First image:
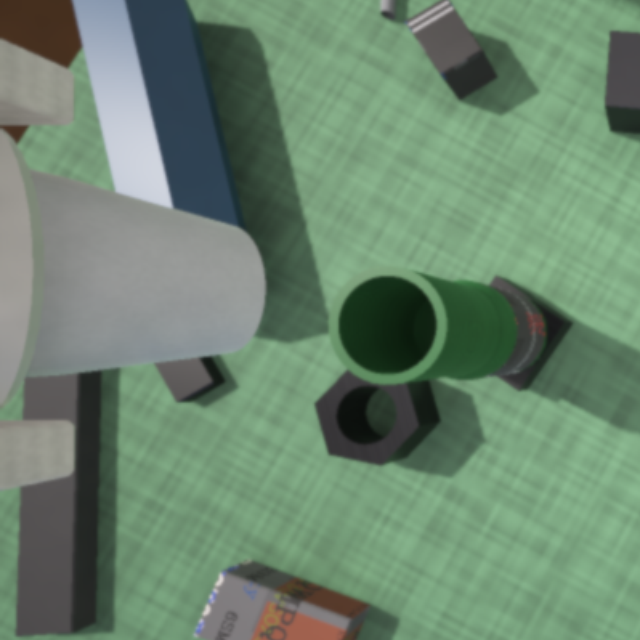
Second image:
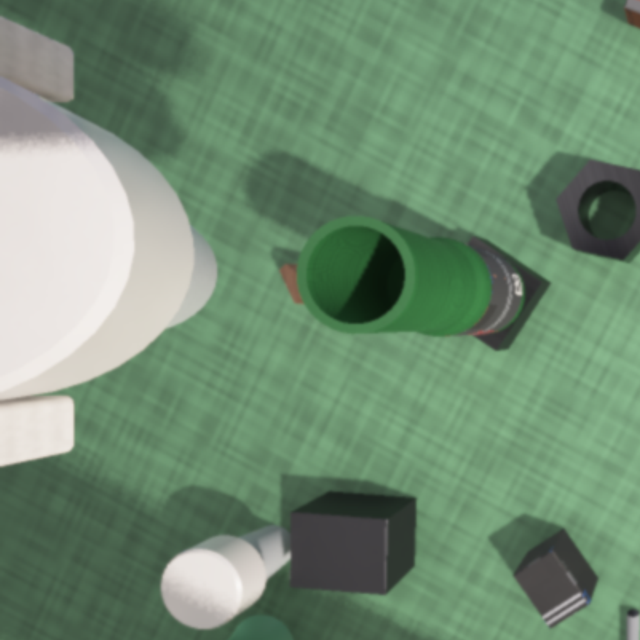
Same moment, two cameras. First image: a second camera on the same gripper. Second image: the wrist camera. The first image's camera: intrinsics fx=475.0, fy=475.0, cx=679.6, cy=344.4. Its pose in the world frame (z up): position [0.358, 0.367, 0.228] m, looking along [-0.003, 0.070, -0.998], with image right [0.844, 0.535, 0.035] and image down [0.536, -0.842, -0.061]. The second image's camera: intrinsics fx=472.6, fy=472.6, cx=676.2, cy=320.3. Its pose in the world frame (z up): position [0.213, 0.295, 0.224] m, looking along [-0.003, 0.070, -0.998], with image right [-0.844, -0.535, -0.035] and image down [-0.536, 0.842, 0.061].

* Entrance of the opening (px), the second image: (355, 274)
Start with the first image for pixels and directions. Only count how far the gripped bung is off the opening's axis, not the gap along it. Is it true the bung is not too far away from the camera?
Yes
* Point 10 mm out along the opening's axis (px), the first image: (361, 323)
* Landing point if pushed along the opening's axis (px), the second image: (341, 289)
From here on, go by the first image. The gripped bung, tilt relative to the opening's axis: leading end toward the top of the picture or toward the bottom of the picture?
Up
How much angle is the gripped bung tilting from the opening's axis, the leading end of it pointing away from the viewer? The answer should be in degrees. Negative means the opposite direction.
-21
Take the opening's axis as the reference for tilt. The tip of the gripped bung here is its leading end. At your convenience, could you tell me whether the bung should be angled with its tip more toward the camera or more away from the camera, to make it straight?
Away
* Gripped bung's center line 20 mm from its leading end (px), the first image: (21, 273)
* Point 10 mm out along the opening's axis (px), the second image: (328, 270)
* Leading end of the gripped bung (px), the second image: (135, 269)
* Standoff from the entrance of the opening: 47.4 mm
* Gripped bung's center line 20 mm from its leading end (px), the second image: (23, 251)
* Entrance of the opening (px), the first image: (387, 325)
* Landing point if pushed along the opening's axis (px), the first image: (401, 310)
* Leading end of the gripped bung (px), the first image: (227, 289)
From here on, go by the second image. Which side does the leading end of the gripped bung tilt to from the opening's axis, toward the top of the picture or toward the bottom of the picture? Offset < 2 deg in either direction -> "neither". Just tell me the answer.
Down
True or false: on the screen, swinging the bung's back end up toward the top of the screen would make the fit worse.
True
